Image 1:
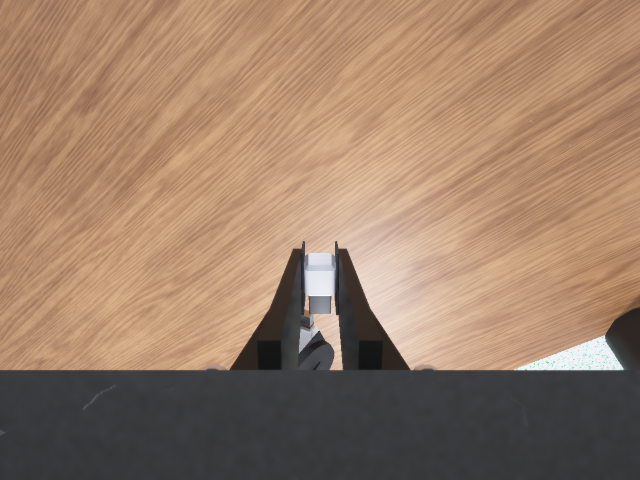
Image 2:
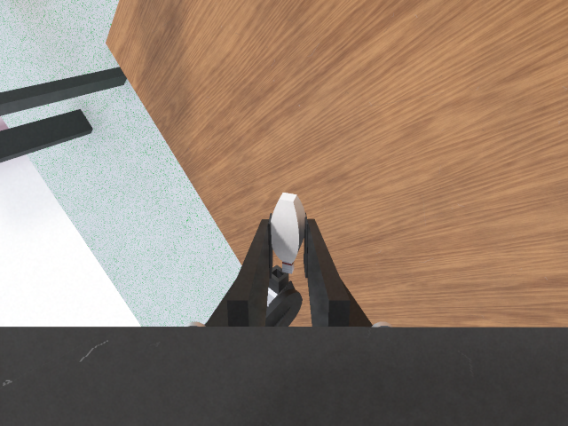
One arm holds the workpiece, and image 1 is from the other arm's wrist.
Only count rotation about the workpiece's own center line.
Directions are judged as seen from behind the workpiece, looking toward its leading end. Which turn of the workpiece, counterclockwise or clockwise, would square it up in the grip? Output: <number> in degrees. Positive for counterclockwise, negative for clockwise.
18
